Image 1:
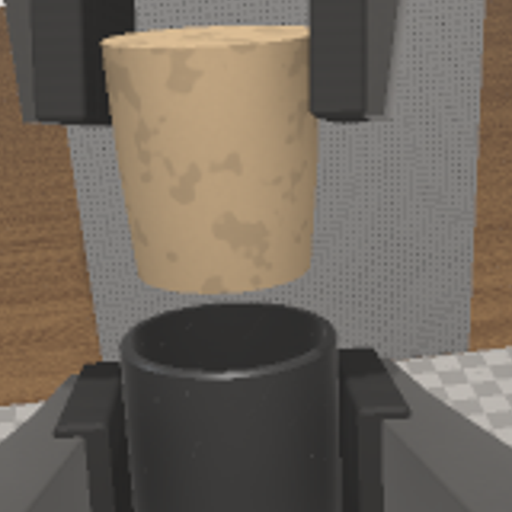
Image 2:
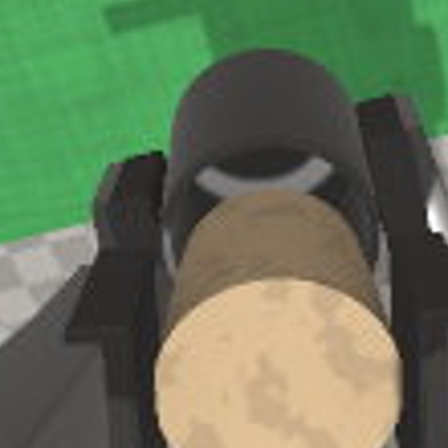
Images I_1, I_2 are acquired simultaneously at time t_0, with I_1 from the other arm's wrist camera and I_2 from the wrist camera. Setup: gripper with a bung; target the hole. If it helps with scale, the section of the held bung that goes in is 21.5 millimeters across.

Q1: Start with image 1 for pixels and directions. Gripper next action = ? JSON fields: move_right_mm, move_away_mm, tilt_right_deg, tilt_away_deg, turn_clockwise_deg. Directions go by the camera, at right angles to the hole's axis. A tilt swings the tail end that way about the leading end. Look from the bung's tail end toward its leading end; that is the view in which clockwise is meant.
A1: {"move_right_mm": 0.0, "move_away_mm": 0.0, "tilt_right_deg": 0, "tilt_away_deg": 0, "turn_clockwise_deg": 0}
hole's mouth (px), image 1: (228, 334)
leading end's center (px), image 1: (224, 267)
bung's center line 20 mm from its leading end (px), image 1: (214, 84)
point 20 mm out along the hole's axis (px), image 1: (218, 159)
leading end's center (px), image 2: (272, 271)
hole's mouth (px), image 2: (271, 240)
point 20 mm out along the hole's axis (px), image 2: (275, 324)
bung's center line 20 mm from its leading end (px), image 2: (277, 364)
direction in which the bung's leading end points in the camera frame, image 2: [-0.06, -0.42, 0.91]
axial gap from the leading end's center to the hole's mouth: 0.0079 m
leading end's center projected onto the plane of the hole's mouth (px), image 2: (271, 240)
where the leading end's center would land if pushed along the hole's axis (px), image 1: (228, 334)
